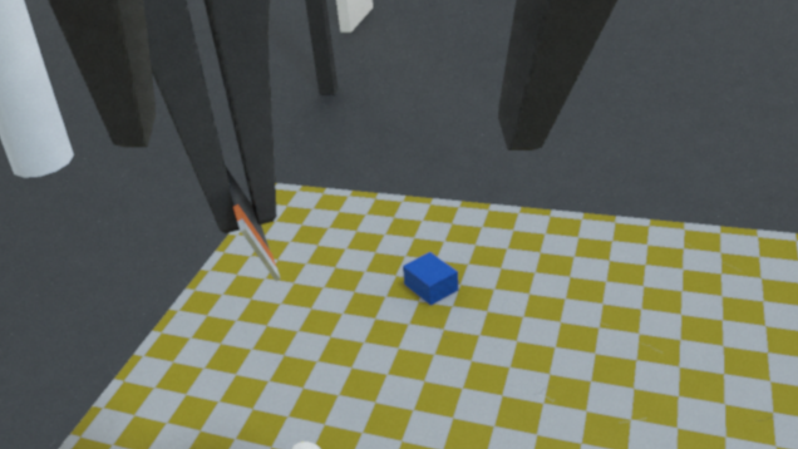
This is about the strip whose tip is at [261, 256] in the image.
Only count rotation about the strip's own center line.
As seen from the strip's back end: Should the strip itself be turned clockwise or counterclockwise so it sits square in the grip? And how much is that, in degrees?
Counterclockwise, 18.5 deg

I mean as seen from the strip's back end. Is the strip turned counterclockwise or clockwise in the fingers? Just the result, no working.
Clockwise

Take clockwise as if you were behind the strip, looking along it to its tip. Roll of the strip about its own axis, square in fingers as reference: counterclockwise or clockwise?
Clockwise

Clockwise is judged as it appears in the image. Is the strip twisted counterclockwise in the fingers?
Yes
